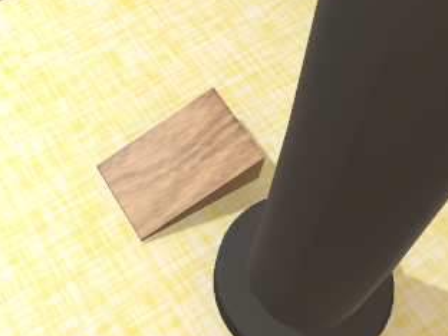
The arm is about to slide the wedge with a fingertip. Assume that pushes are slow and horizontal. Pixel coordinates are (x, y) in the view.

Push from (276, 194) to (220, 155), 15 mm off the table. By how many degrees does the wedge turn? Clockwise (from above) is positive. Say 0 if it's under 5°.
-15
